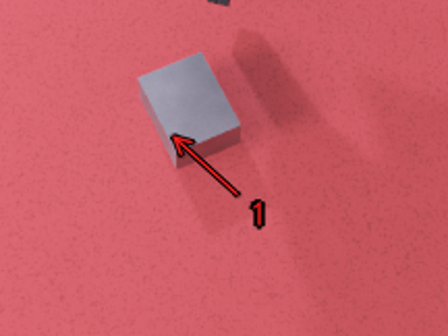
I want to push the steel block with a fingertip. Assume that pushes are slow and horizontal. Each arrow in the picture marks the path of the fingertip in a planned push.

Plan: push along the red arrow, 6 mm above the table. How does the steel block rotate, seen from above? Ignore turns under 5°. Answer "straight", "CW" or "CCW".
CW
